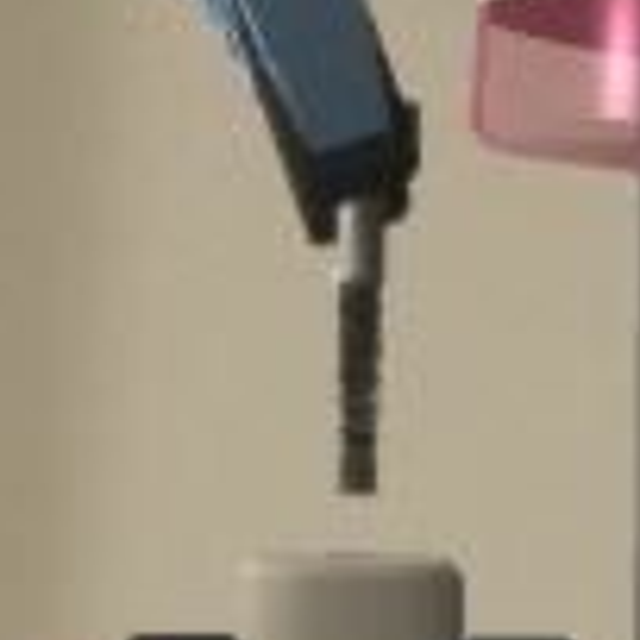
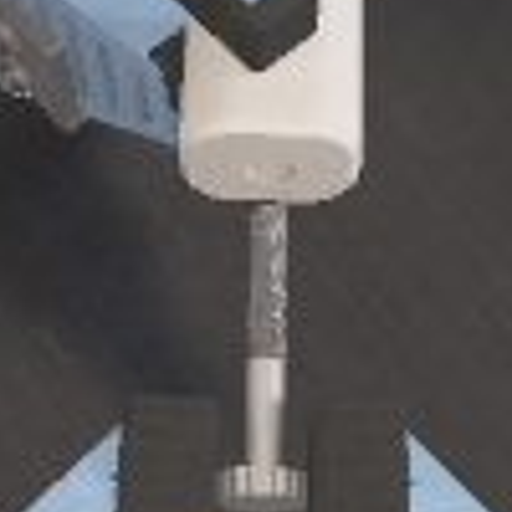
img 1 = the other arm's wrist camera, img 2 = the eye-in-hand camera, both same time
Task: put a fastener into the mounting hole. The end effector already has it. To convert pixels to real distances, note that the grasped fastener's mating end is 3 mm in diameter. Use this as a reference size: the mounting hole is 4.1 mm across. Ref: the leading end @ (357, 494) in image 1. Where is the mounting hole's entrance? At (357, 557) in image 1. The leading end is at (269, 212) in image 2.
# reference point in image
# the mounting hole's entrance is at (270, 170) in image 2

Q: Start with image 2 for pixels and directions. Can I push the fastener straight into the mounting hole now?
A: Yes. It's lined up and straight, so slide it straight in.
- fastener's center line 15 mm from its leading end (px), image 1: (361, 251)
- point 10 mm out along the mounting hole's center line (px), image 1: (359, 394)
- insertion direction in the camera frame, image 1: [-0.01, 0.99, 0.11]
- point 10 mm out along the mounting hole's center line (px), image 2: (267, 281)
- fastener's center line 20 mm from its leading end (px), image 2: (263, 449)
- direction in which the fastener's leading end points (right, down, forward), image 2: [0.01, -0.96, 0.29]
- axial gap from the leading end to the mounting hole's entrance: 4 mm
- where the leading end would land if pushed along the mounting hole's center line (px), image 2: (270, 170)
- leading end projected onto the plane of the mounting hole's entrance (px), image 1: (357, 557)
